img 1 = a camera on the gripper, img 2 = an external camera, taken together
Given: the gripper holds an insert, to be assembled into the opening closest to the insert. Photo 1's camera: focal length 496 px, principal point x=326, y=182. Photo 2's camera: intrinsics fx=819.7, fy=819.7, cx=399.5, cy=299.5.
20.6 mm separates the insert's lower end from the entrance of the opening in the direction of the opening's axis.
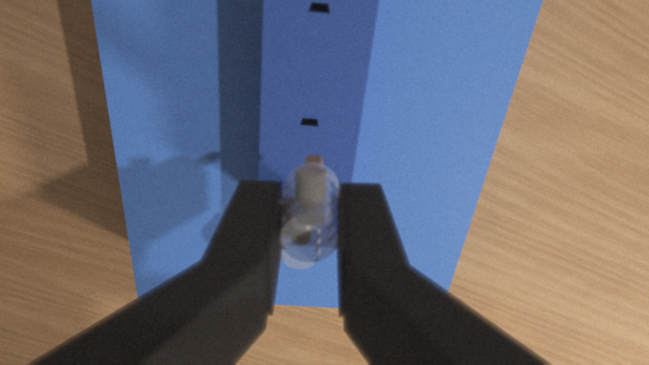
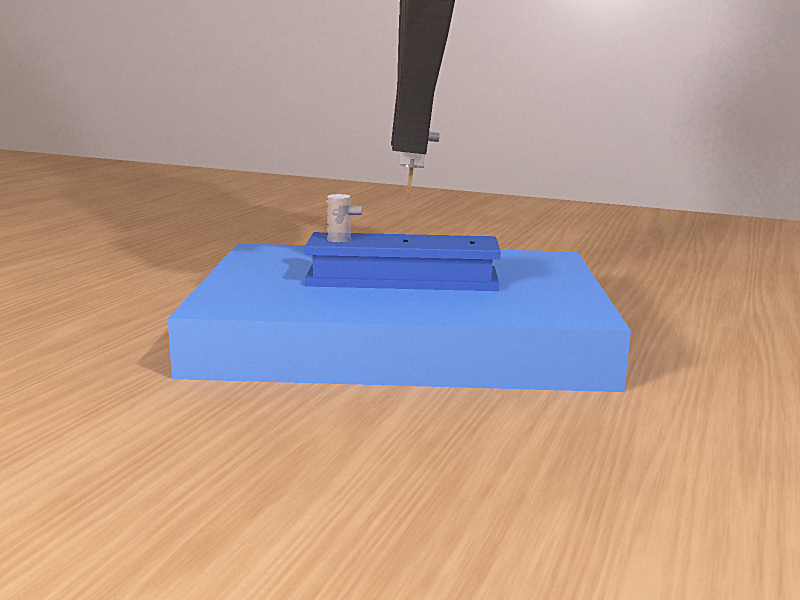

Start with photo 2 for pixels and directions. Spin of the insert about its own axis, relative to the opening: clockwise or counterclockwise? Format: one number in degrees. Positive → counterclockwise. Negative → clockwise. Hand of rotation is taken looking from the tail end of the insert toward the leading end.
4
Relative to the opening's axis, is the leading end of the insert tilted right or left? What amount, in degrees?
6° left
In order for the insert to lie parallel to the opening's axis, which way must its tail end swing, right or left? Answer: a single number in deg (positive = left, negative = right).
6
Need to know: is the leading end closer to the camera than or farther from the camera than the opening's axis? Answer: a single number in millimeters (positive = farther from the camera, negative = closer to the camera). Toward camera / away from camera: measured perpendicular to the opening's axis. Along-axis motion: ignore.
-1
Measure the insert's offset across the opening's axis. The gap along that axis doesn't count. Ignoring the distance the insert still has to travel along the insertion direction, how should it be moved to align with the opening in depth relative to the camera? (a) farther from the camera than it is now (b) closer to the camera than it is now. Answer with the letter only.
a
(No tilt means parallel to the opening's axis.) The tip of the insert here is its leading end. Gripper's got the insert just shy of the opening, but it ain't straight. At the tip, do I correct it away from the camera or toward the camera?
Away
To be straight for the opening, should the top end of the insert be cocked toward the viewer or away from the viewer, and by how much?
Toward the viewer, 2°
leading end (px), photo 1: x=314, y=157
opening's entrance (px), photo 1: x=309, y=122
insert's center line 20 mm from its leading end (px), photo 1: x=311, y=196
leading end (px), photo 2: x=407, y=198
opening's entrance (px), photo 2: x=405, y=240
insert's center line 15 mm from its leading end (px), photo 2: x=411, y=166
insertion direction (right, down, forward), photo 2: [-0.01, 0.95, 0.31]
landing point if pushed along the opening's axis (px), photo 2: x=407, y=241
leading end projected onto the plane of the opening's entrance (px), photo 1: x=314, y=120
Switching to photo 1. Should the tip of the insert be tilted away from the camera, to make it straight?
No
